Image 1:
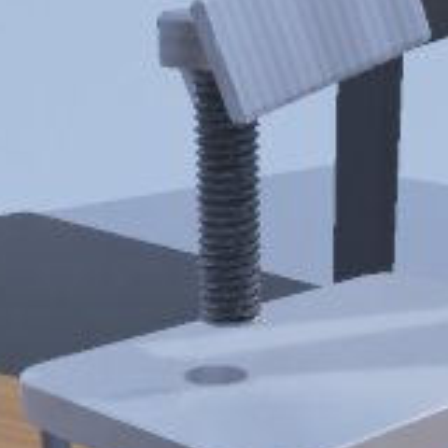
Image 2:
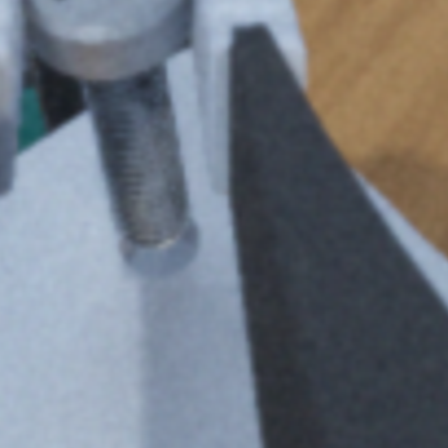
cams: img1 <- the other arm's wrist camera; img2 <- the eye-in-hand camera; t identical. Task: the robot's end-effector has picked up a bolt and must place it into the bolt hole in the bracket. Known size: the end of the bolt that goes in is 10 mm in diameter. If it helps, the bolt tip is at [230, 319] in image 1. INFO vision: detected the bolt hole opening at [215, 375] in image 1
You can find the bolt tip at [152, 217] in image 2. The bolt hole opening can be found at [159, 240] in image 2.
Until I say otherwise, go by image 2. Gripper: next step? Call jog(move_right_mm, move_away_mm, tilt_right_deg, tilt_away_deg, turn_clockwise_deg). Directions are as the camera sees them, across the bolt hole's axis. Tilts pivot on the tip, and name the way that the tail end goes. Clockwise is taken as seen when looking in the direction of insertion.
jog(0.3, 2.7, 0, 0, 0)

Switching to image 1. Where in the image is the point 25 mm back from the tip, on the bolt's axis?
[227, 152]

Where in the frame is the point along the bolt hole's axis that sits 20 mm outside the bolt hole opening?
[211, 248]

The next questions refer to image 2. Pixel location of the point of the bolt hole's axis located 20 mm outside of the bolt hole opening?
[139, 140]

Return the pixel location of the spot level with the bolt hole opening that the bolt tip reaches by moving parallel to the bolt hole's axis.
[160, 259]

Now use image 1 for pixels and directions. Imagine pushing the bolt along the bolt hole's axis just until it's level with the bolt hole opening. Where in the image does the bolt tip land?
[231, 373]
